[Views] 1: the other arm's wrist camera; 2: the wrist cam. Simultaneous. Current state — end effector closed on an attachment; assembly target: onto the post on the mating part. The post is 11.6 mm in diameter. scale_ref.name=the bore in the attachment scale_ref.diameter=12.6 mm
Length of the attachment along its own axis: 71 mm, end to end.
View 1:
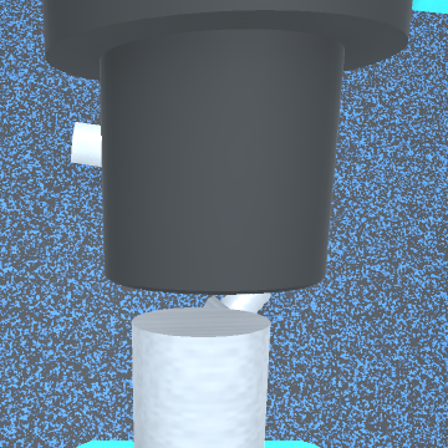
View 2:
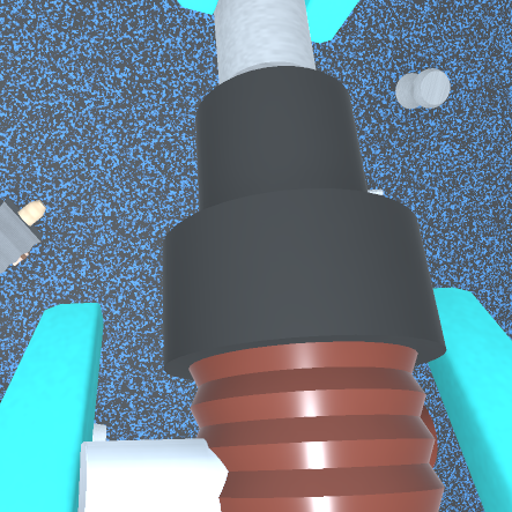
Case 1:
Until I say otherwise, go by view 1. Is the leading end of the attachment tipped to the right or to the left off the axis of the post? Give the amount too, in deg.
1° left
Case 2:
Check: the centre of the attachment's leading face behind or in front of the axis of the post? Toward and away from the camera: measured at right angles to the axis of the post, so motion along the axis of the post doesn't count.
in front
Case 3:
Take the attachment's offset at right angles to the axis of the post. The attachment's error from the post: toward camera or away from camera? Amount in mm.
Toward camera, 1.1 mm.
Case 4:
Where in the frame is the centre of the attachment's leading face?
(211, 276)
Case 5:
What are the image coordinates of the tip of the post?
(200, 320)
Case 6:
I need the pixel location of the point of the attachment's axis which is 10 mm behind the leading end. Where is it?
(215, 145)
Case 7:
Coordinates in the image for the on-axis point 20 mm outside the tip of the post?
(204, 61)
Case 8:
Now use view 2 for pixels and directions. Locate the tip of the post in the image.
(268, 93)
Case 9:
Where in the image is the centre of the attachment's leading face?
(271, 114)
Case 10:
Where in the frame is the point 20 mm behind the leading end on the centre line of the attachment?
(290, 283)
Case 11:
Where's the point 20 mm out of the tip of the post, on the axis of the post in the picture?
(287, 251)
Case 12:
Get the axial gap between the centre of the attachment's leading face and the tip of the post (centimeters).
0.39
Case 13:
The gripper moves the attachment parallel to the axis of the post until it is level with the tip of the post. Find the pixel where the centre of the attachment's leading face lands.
(268, 86)
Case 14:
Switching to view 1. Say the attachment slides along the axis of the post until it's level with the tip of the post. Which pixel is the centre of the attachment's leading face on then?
(210, 323)
